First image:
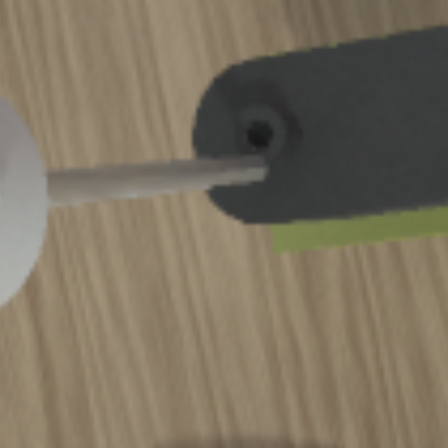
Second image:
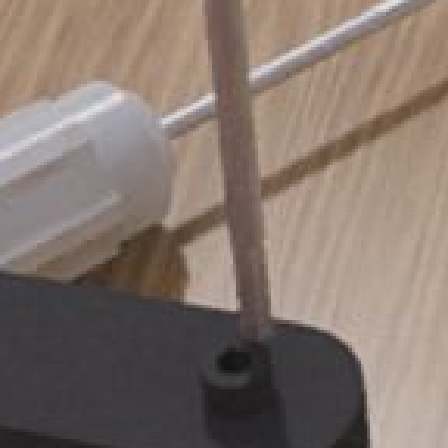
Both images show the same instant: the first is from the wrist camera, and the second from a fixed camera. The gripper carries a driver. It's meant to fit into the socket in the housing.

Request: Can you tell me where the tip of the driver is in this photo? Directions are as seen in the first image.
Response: (256, 168)
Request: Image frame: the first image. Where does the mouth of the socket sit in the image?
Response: (259, 133)
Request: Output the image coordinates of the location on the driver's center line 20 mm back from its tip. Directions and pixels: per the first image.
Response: (151, 178)
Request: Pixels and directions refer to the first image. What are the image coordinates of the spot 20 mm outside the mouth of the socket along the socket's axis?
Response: (154, 131)
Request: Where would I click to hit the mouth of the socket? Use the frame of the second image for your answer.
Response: (234, 361)
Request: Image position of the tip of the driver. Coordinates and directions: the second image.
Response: (257, 332)
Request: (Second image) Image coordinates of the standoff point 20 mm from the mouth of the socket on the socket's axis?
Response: (209, 174)
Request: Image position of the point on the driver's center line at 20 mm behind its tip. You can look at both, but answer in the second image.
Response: (237, 139)
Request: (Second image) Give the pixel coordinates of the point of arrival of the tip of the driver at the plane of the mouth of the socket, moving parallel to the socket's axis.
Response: (257, 334)
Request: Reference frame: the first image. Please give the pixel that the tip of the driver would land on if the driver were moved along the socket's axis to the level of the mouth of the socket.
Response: (257, 168)
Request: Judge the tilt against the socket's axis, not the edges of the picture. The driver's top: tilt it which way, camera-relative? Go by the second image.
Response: Toward the camera.
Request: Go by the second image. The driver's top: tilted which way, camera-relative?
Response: Away from the camera.
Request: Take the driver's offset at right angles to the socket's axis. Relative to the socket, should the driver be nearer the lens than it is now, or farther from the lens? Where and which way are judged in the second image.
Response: Nearer
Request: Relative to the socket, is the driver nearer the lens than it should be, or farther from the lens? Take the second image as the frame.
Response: Farther
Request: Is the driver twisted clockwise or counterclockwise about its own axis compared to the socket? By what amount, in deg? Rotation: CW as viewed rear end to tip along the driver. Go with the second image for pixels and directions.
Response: Can't tell exactly from this view: probably between 8.0 degrees clockwise and 21.0 degrees counterclockwise. I'd look again from closer, or from another side.
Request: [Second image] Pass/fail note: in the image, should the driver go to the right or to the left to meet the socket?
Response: To the left
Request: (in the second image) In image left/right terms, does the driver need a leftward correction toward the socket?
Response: Yes
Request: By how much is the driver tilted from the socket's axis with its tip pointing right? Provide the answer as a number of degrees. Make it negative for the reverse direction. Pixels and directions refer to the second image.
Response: -1.1
